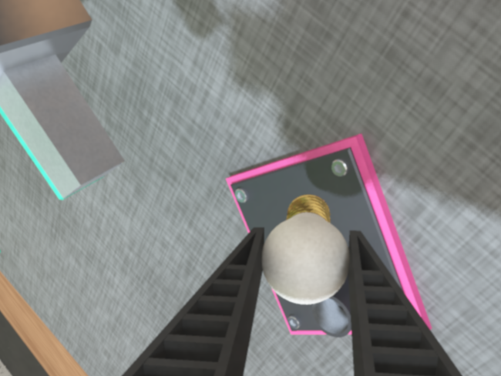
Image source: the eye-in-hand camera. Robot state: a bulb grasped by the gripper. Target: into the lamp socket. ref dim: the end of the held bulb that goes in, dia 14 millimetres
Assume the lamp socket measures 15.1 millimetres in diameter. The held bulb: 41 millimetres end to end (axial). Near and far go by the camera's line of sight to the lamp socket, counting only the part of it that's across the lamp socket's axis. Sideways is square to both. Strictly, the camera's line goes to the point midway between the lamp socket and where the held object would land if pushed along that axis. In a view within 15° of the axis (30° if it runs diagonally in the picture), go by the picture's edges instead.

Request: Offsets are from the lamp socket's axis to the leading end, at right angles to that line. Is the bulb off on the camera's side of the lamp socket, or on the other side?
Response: the camera's side
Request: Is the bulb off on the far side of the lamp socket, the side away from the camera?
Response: No
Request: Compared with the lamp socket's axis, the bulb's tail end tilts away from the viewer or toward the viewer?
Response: toward
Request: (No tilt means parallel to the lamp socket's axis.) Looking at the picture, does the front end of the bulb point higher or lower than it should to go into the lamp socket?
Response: higher
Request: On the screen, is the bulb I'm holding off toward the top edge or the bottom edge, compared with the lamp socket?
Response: top
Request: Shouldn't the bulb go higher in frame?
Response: No
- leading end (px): (308, 213)
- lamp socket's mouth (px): (329, 315)
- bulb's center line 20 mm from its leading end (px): (306, 243)
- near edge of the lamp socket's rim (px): (341, 307)
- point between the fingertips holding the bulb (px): (306, 245)
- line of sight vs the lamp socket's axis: 46°
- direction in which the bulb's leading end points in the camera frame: [0.12, -0.46, 0.88]
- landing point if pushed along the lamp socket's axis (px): (318, 206)
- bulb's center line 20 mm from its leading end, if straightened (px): (272, 238)
